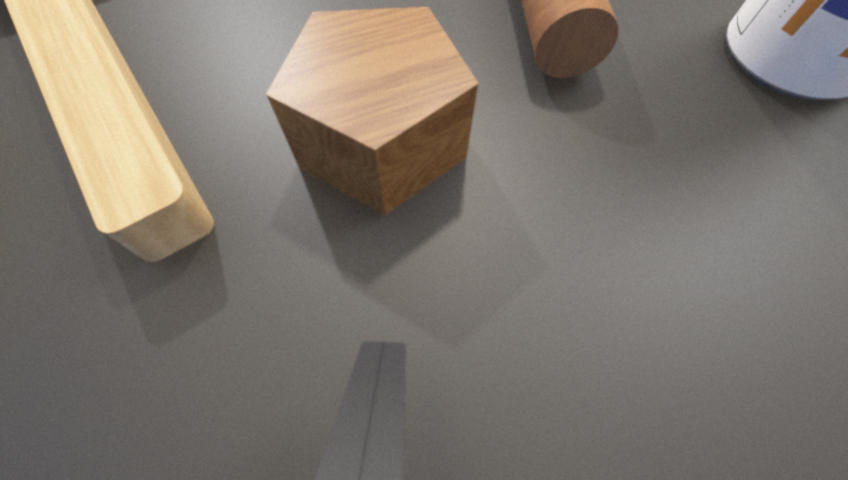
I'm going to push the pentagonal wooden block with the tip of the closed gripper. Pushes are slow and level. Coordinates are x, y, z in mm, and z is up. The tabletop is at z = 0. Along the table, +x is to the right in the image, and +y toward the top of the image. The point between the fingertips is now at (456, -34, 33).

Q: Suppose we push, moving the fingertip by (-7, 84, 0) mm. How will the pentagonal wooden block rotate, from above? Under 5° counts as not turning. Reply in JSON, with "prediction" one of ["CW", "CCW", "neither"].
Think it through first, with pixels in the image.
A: The push goes from (385, 355) to (375, 106).
In the image, it goes mostly up.
The center of mass is at (378, 107). Projected to the push's height, it's at (374, 79).
The push's line passes through the center of mass.
Pushing up, through the center of mass, slides it with almost no turn.
Answer: {"prediction": "neither"}

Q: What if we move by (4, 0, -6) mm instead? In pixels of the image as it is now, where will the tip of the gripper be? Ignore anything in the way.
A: (400, 359)

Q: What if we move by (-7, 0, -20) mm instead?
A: (366, 368)

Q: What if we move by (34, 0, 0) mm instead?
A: (519, 355)
